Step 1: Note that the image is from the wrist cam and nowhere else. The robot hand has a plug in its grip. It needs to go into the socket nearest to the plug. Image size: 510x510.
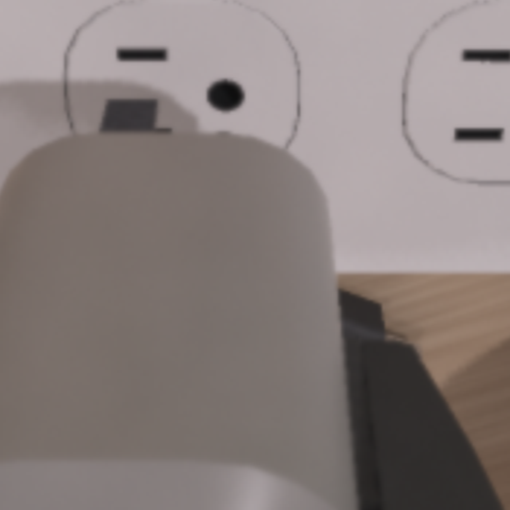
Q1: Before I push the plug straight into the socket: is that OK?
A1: Yes. It's lined up and straight, so push it straight in.
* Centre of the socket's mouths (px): (182,95)
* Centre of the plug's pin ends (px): (176,144)
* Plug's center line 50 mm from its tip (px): (132,488)
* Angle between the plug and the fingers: 0 deg
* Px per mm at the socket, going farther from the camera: 6.2
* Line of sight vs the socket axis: 32 deg
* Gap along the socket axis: 1.1 cm
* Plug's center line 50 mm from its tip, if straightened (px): (131,488)
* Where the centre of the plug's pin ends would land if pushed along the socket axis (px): (182,96)
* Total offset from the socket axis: 0.0 cm
